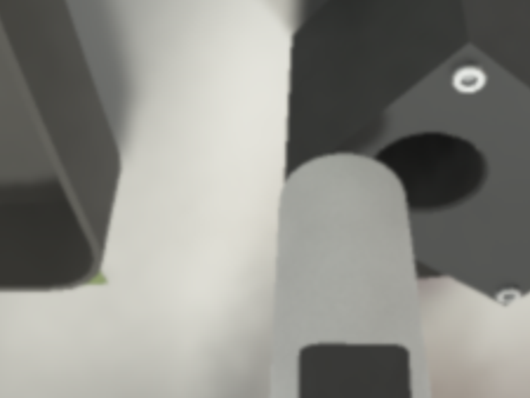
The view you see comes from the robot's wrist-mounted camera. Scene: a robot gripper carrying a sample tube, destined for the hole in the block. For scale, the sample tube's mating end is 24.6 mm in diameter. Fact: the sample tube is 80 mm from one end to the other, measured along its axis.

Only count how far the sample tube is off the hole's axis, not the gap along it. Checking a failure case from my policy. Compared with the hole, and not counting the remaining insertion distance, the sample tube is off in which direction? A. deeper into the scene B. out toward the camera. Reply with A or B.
B
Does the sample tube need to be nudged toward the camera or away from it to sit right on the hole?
Away from it
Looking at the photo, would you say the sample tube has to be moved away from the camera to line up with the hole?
Yes
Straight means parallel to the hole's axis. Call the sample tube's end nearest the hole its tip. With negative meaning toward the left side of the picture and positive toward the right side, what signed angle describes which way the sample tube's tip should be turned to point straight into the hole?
+2°
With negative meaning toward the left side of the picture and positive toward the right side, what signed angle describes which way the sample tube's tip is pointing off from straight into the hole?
-2°
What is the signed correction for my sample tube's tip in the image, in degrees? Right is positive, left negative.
2°
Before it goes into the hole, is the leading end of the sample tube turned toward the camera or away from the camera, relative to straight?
away
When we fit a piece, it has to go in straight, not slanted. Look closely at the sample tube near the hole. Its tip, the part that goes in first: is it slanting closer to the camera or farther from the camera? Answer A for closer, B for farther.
B
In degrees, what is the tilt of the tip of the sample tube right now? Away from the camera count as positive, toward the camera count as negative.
+11°
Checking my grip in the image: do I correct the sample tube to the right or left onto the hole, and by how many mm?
Right, 17.9 mm
